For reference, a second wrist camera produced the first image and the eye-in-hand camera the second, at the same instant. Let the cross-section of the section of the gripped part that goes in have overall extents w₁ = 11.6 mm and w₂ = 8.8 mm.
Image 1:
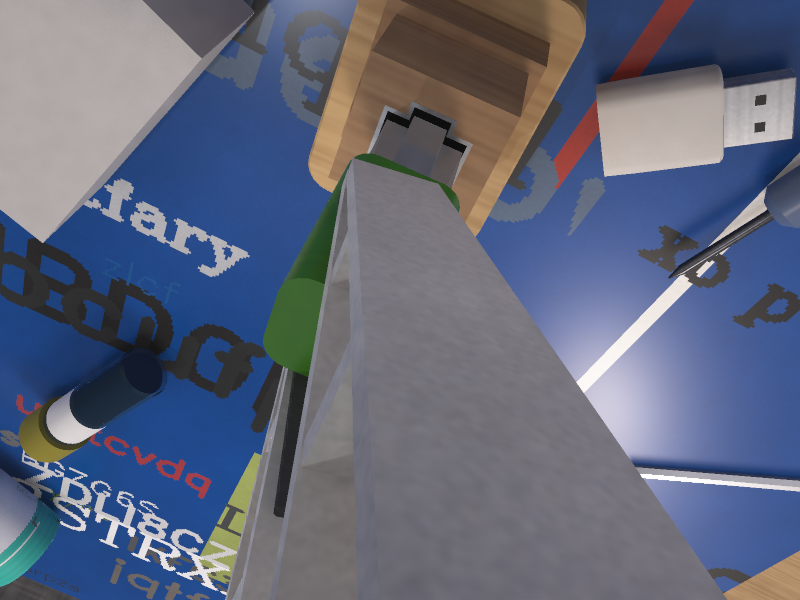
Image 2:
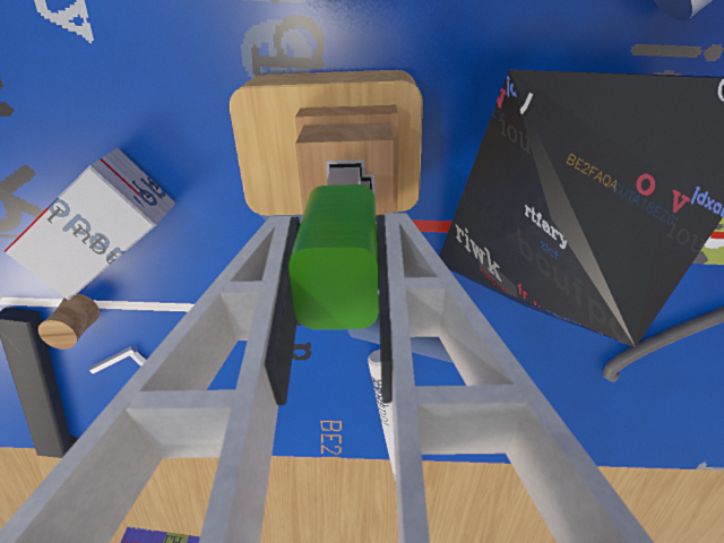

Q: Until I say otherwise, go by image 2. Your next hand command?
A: It's lined up and straight, so guide it straight in.
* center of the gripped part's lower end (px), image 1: (417,154)
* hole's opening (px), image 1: (418,149)
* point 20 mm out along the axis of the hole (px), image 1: (388,223)
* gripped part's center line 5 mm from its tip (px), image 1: (410,171)
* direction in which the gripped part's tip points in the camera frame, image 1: [0.21, -0.62, 0.75]
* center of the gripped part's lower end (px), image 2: (346,191)
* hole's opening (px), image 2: (346,189)
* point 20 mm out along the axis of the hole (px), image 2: (342,227)
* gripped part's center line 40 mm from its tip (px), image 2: (335,287)
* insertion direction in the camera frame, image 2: [0.01, -0.52, 0.86]
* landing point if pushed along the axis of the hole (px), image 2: (346,189)
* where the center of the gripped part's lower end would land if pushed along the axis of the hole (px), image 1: (418,150)
